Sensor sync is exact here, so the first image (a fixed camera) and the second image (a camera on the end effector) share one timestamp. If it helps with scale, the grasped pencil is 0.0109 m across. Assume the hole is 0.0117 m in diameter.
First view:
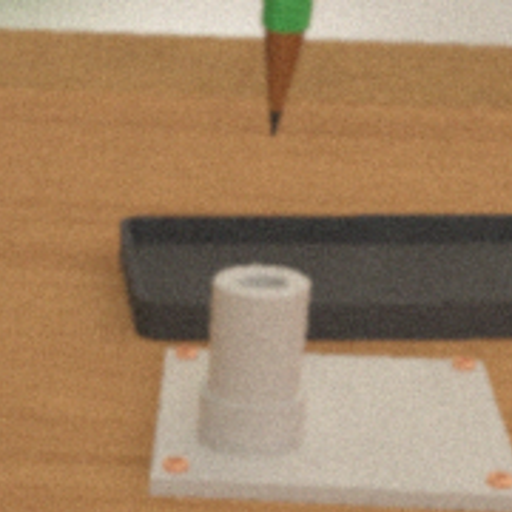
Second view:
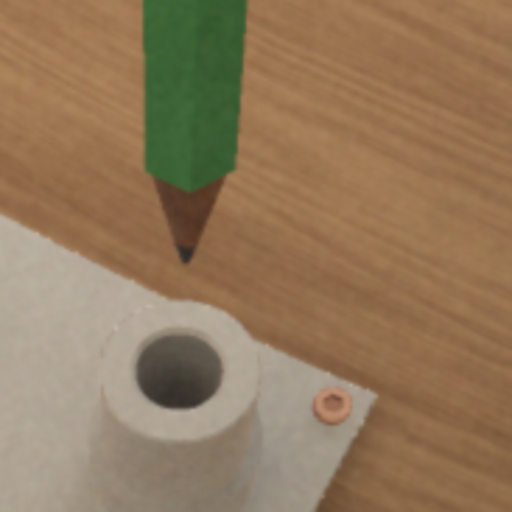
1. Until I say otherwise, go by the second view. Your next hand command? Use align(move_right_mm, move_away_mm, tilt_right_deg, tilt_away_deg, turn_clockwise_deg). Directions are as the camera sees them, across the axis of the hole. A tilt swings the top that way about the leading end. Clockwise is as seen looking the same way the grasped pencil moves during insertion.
align(0.0, -0.2, 1, -3, 0)
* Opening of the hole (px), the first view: [261, 280]
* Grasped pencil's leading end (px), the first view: [272, 135]
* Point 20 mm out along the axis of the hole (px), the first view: [268, 192]
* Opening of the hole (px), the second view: [179, 369]
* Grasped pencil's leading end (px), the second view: [185, 260]
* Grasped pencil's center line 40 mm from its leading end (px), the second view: [192, 48]
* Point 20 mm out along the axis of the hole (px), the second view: [183, 307]
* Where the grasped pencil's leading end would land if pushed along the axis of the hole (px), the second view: [179, 368]
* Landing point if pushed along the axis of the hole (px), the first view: [261, 280]
